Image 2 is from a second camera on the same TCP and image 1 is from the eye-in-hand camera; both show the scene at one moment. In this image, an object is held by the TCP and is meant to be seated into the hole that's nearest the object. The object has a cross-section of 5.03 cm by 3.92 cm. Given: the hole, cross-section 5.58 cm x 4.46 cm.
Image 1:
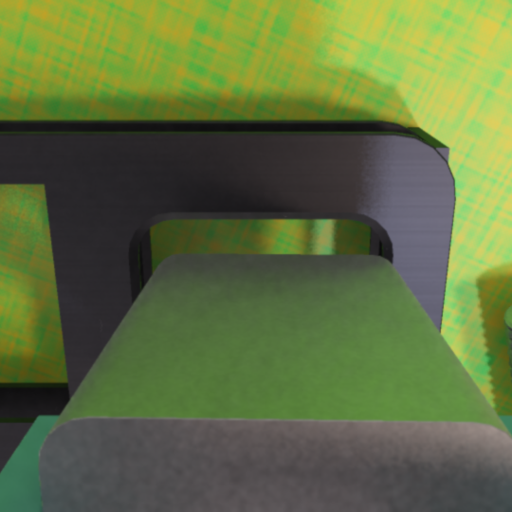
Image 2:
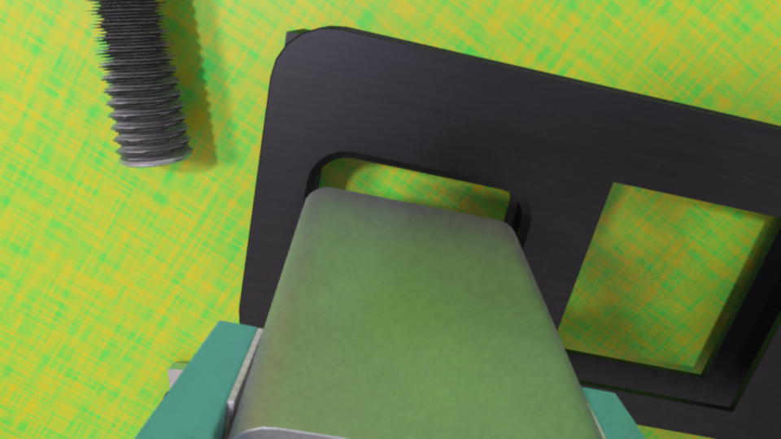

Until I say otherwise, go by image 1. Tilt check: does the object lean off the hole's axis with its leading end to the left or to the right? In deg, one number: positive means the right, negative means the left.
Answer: 1

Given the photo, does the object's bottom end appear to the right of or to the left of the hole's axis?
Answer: Right

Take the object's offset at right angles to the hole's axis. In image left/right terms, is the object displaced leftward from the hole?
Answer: No

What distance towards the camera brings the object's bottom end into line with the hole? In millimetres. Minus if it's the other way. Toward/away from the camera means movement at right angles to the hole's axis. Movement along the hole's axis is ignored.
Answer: 0

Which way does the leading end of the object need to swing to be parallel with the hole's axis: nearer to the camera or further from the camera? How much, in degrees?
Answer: 6° nearer
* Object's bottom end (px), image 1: (275, 343)
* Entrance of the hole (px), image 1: (260, 312)
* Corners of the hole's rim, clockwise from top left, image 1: (134, 221), (387, 221), (373, 394), (147, 394)
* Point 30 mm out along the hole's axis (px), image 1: (261, 381)
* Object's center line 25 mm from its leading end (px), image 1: (275, 398)
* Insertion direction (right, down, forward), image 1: [0.00, -0.35, 0.94]
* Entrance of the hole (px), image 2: (408, 253)
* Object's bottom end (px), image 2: (398, 274)
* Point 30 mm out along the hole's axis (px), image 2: (412, 309)
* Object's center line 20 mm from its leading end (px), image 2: (399, 326)
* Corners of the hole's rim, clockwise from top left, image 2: (319, 152), (532, 197), (485, 341), (293, 305)
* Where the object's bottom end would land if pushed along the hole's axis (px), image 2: (397, 250)
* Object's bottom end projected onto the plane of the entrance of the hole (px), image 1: (273, 313)
